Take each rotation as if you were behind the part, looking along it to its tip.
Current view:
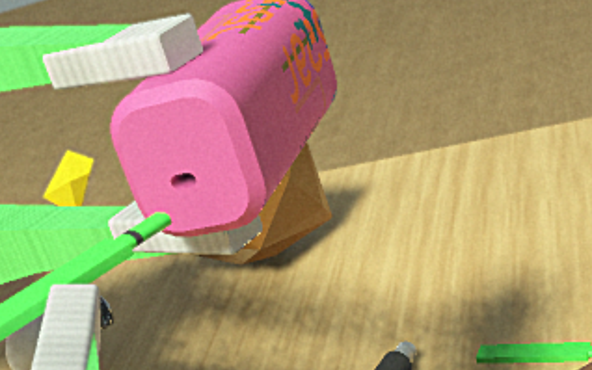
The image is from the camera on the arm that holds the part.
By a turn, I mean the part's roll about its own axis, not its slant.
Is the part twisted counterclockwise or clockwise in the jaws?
Counterclockwise
